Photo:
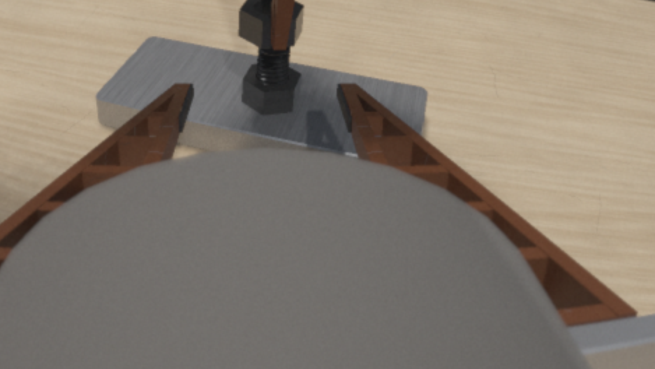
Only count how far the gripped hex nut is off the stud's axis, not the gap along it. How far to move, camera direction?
7 mm away from the camera.
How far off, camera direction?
7 mm too close to the camera.
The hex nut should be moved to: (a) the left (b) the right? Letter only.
b
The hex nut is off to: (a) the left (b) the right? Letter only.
a
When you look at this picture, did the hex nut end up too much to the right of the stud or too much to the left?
left
